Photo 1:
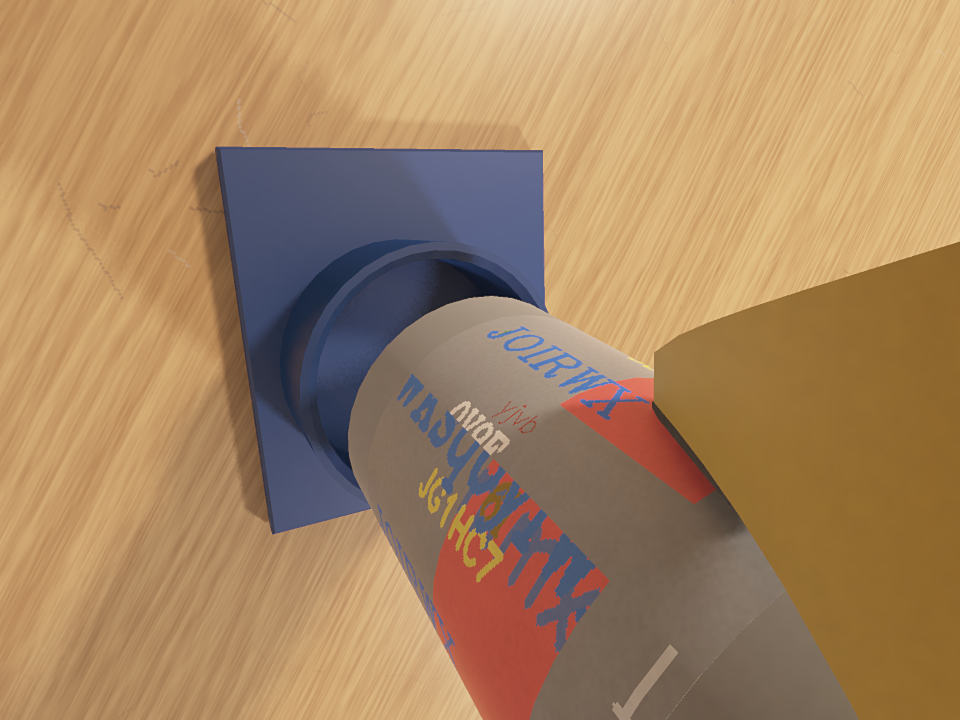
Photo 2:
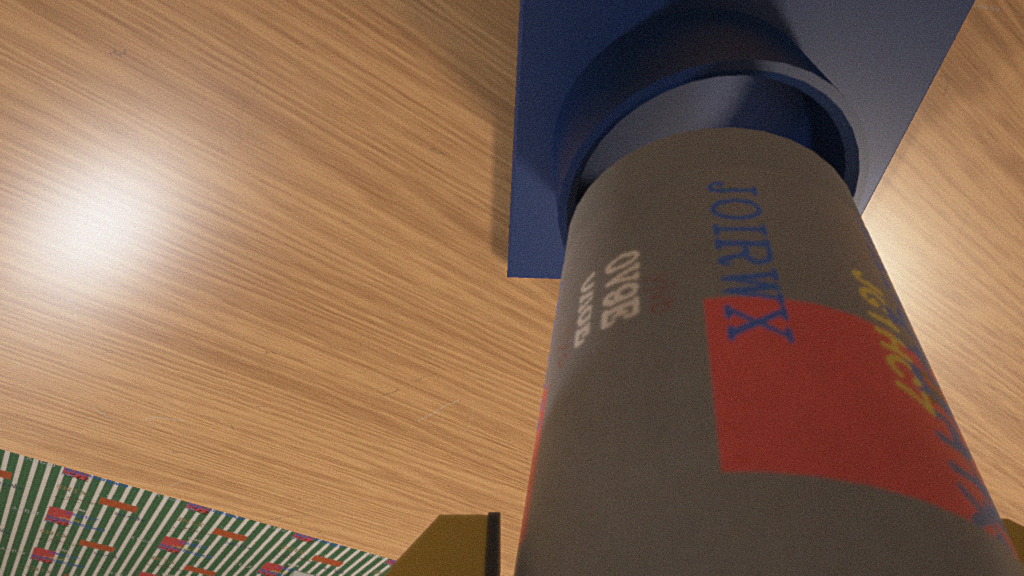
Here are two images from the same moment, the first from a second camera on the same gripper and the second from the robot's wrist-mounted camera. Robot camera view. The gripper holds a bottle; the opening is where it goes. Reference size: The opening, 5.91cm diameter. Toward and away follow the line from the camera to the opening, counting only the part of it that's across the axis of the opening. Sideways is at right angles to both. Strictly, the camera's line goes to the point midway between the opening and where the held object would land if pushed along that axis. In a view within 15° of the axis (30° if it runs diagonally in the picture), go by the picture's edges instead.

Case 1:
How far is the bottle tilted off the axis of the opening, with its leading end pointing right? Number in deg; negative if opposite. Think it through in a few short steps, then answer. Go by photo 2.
Leading end at (703, 248)
50 mm back along its center line: (728, 459)
If it were straight, that would be at (784, 465)
The difference has a component of 50.3 px left
At about 7.22 px/mm, that's 50.3 / 7.22 = 7.0 mm
Its back end leans asin(7.0 / 50) = 8° that way, so its leading end points right
Answer: 8

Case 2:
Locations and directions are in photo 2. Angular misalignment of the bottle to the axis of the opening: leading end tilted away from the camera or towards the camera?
Away

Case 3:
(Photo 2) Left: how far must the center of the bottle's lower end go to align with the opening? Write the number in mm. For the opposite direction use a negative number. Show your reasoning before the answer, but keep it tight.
Leading end at (703, 248), opening at (708, 208)
Gap along the axis ≈ 14.1 mm
Pushed straight in, it lands at (688, 209)
Its miss has a component of 18.0 px left
Scale that way ≈ 4.73 px/mm
Offset = 18.0 / 4.73 = 3.8 mm
Answer: -3.8
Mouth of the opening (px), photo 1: (443, 383)
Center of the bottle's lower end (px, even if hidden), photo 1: (470, 416)
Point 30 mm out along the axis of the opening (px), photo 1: (503, 419)
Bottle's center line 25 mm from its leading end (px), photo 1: (529, 474)
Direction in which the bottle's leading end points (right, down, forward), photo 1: [-0.45, -0.36, 0.82]
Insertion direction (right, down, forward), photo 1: [-0.45, -0.20, 0.87]
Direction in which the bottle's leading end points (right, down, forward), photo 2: [0.16, -0.66, 0.73]
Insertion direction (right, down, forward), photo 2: [0.00, -0.67, 0.74]
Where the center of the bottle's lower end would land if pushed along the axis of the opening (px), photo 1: (445, 399)

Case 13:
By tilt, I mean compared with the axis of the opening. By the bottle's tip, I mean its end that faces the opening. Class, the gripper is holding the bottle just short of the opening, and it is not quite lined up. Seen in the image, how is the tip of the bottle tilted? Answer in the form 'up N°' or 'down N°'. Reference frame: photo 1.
up 9°

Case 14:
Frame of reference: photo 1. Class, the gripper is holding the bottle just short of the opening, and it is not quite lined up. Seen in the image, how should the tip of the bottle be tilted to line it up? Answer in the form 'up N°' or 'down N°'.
down 9°
